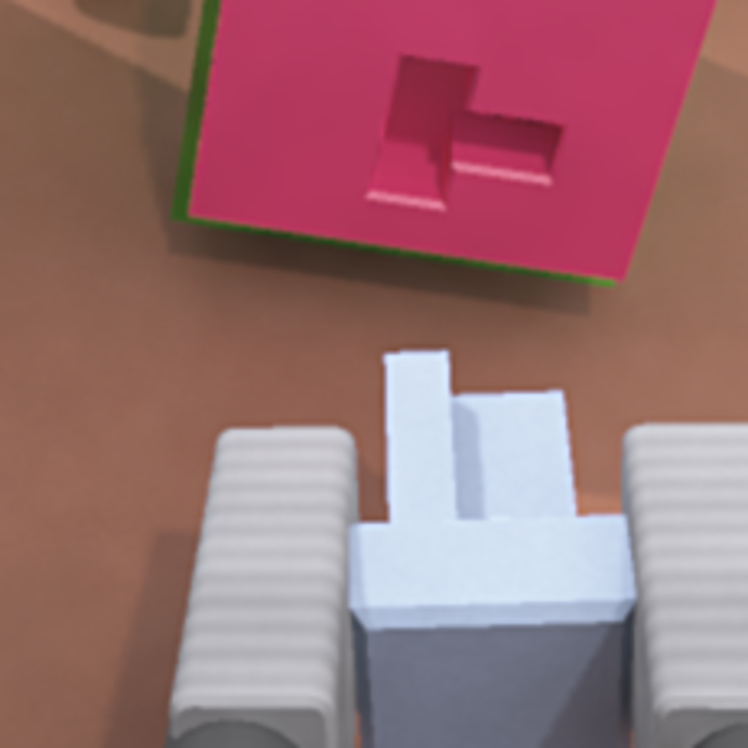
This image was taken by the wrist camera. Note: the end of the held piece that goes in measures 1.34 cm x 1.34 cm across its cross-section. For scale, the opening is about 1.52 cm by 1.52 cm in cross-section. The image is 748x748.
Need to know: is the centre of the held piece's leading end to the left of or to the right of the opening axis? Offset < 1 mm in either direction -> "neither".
neither
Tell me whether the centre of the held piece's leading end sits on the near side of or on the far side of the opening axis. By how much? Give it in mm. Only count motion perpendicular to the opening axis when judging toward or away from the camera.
3.3 mm to the far side
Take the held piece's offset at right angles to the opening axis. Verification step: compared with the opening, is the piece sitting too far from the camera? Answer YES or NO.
YES
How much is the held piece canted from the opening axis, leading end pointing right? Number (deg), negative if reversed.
-2
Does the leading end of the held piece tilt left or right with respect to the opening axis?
Left
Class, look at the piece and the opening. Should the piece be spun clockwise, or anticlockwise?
clockwise
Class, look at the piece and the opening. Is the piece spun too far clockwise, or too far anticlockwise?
anticlockwise
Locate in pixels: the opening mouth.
(471, 141)
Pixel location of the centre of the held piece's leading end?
(475, 408)
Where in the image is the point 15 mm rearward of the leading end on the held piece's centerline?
(484, 552)
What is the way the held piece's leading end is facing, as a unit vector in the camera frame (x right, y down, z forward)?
[0.03, -0.64, 0.77]
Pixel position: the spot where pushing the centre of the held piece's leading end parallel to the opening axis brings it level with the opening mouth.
(472, 171)
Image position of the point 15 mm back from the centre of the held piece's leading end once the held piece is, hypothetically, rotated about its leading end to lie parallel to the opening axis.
(476, 552)
